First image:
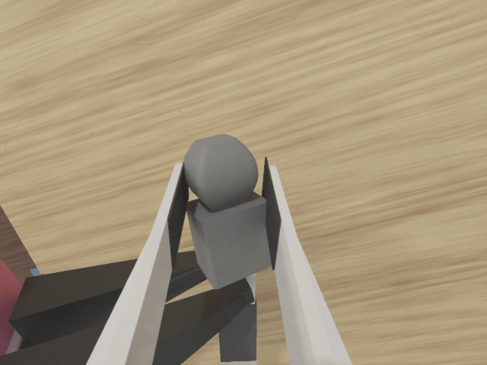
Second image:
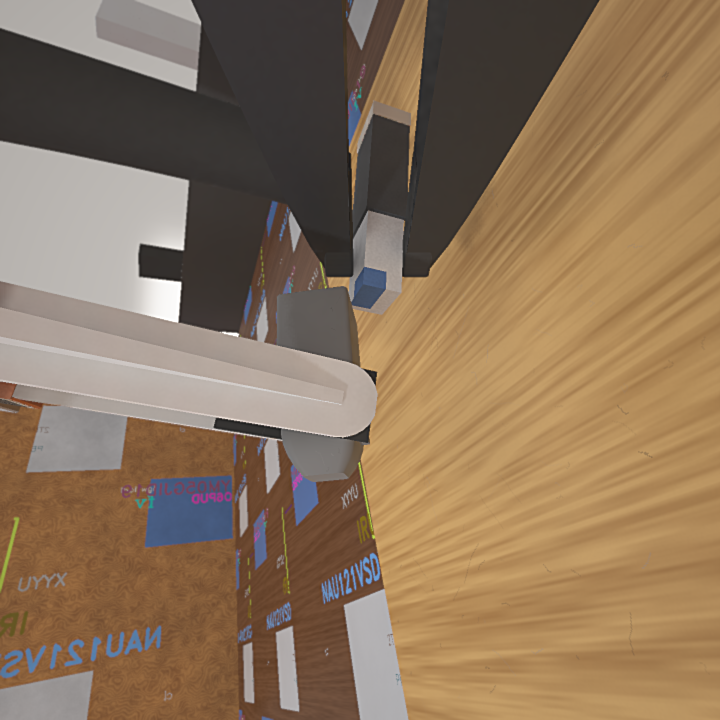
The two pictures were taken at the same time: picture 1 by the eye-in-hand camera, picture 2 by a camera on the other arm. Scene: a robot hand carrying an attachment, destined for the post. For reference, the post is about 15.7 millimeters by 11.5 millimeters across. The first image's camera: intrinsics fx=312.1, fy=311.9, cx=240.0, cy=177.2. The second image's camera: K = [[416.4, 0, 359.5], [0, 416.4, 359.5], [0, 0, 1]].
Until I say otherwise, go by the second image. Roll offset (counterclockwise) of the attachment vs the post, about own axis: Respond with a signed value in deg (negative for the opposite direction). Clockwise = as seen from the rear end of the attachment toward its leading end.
25
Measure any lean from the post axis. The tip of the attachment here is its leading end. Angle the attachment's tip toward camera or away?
toward
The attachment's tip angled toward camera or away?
away
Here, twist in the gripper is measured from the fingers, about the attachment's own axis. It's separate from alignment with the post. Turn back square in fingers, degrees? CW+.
+24°
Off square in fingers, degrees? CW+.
-24°
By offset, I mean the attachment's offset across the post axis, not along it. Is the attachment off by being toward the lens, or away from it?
Toward the lens, 3.9 mm.
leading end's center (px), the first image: (235, 263)
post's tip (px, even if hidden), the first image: (235, 250)
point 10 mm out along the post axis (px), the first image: (234, 230)
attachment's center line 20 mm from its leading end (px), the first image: (226, 213)
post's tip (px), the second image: (373, 300)
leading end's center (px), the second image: (320, 311)
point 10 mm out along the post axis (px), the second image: (371, 331)
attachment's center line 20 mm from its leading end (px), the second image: (322, 377)
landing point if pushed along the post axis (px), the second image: (322, 289)
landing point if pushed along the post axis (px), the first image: (235, 278)
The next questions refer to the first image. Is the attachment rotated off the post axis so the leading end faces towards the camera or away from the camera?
towards
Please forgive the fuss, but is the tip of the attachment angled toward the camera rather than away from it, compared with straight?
Yes
